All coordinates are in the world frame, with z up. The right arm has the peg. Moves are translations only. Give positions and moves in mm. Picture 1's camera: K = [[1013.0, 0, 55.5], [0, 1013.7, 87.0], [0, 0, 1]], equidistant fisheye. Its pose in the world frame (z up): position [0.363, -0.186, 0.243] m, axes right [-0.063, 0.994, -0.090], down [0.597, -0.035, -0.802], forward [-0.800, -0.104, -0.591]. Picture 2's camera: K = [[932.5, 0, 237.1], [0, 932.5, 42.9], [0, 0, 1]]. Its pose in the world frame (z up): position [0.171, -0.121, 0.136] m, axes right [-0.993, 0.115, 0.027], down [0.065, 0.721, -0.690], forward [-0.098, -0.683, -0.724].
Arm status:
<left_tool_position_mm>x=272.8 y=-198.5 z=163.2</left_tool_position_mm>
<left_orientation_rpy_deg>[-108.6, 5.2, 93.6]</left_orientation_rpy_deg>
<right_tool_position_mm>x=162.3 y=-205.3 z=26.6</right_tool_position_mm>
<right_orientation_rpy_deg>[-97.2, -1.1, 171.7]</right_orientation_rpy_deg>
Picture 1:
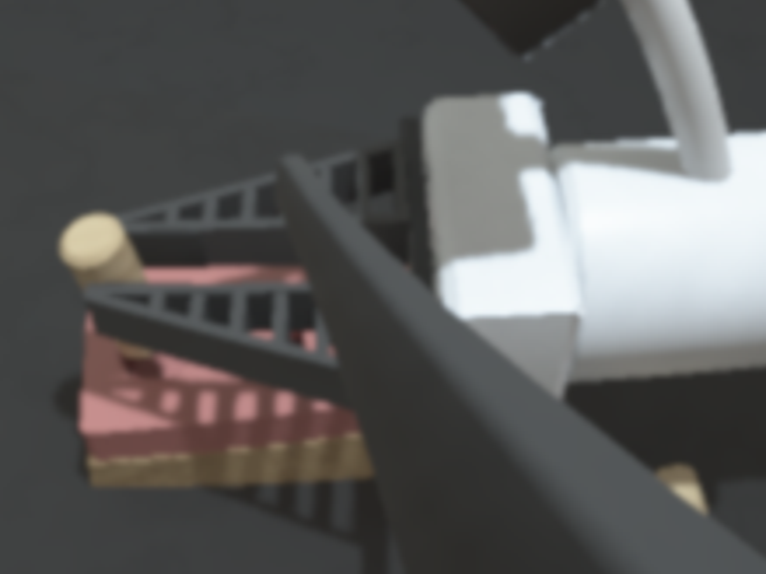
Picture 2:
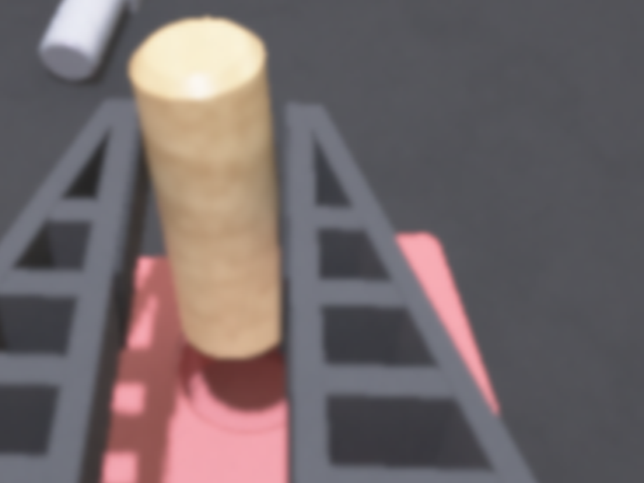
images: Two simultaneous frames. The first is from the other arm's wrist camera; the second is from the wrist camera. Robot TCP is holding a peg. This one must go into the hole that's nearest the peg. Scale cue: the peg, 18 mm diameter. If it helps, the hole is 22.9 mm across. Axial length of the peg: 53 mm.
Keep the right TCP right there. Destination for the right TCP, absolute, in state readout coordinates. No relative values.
x=162.3 y=-205.3 z=26.6
